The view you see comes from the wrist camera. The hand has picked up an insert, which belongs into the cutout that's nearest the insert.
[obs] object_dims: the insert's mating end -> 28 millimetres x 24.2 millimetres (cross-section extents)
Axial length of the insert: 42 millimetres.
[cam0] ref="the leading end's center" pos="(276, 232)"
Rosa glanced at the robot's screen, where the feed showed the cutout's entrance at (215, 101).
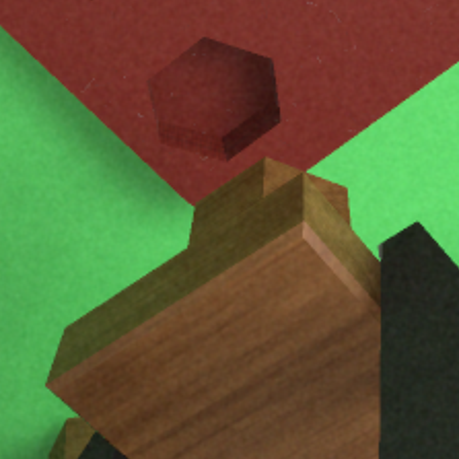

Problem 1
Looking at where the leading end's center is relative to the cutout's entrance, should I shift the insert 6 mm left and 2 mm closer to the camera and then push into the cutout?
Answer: Not yet. Swing the insert's back end 9 degrees right and 5 degrees farther from the camera, pivoting on its leading end. Then make that move, and guide it straight in.

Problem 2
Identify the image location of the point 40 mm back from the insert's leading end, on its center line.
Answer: (271, 407)

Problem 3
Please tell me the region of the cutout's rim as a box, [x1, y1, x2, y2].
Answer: [148, 39, 280, 159]

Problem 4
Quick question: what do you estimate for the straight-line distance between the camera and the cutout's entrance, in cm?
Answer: 18.9 cm

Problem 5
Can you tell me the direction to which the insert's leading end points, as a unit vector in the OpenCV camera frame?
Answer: [0.00, -0.46, 0.89]

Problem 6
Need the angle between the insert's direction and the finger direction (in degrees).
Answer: 0 degrees

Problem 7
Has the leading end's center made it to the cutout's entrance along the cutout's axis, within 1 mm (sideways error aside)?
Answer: No

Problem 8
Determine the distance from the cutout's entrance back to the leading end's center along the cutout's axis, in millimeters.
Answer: 45 mm

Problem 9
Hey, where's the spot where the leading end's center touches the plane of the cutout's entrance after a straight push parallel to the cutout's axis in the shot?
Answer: (244, 102)

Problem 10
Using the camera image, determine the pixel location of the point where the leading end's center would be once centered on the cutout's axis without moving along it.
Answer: (241, 232)
